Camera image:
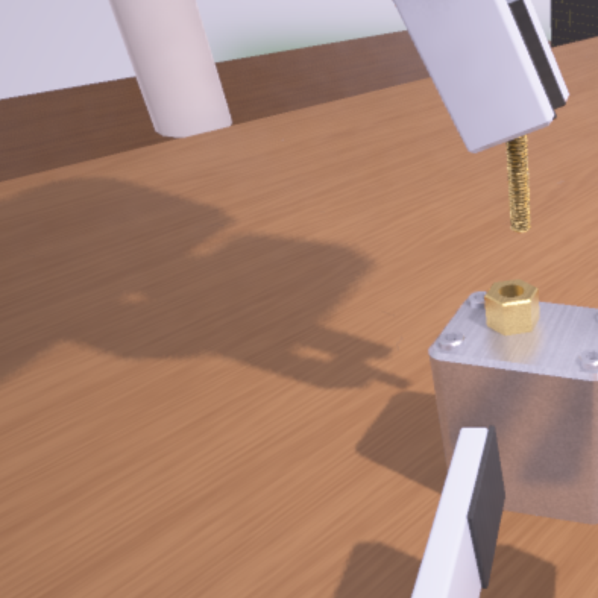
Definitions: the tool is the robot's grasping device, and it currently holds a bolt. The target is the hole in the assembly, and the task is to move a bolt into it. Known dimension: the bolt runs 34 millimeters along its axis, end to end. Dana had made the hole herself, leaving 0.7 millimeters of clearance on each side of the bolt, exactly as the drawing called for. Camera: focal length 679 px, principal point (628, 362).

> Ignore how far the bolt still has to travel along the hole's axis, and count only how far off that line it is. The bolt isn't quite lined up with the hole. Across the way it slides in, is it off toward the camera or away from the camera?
away
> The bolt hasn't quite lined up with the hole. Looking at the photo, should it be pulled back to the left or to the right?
It should be pulled back to the left.
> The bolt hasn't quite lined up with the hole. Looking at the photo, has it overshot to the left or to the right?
It has overshot to the right.
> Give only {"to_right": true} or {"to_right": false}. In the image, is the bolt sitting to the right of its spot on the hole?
{"to_right": true}
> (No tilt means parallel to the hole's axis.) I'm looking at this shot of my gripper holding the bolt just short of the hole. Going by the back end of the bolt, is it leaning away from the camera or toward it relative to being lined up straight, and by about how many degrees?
Toward the camera, 5°
